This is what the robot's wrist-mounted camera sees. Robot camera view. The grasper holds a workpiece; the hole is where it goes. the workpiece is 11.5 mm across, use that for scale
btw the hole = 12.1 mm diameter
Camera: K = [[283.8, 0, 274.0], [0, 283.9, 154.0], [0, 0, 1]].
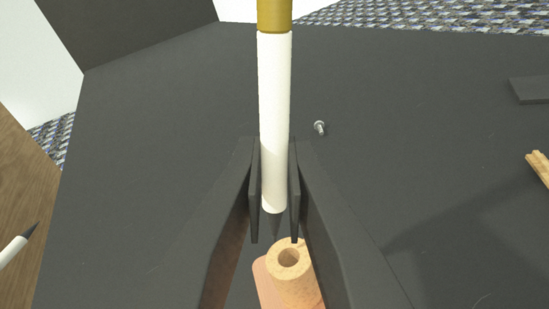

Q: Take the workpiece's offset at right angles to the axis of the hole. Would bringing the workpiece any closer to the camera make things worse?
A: No

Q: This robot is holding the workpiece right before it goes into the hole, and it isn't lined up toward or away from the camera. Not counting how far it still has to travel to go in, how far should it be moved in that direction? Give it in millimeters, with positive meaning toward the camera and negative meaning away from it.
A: +2 mm

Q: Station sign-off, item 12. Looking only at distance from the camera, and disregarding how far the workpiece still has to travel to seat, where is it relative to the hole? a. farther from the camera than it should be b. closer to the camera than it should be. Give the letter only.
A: a

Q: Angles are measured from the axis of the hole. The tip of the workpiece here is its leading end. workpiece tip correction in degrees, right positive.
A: 15

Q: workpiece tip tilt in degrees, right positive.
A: -15

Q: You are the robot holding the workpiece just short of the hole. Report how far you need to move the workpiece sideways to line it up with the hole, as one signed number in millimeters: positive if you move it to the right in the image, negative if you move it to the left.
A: +4 mm

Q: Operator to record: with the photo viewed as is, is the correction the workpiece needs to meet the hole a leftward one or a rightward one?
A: Rightward

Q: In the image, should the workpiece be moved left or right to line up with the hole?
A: Right
